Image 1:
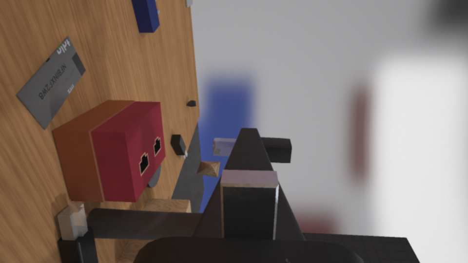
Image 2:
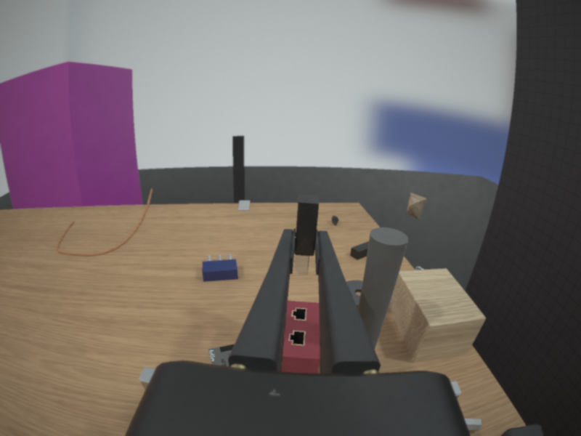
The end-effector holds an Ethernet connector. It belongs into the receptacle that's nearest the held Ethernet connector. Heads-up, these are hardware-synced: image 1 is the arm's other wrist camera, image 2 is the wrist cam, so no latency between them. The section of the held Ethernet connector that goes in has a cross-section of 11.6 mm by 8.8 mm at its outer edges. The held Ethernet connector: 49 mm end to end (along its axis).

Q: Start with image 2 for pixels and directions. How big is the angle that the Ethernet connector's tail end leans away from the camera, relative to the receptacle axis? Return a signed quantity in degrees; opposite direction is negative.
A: -1.1
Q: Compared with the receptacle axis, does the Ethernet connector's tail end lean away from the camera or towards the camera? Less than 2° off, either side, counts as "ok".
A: ok
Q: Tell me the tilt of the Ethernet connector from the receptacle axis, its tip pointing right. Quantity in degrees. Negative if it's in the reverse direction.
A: -0.9
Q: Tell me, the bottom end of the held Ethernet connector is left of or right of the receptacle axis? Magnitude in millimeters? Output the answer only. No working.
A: left, 1 mm
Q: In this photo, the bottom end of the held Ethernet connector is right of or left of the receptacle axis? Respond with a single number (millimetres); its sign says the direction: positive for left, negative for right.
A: 1
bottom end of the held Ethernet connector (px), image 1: (214, 146)
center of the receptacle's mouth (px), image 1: (157, 146)
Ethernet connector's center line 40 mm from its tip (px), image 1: (275, 150)
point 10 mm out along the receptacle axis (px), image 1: (172, 147)
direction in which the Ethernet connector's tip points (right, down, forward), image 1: [-1.00, -0.05, 0.07]
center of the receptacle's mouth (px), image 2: (300, 313)
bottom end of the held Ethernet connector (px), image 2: (302, 270)
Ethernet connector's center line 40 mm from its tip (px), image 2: (307, 213)
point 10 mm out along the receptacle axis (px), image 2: (301, 303)
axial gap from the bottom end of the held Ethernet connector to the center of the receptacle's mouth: 38 mm
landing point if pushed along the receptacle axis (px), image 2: (299, 313)
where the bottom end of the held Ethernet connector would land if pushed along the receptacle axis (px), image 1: (157, 145)
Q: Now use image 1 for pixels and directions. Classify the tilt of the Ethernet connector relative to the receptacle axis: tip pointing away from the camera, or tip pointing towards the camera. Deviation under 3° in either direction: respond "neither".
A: neither
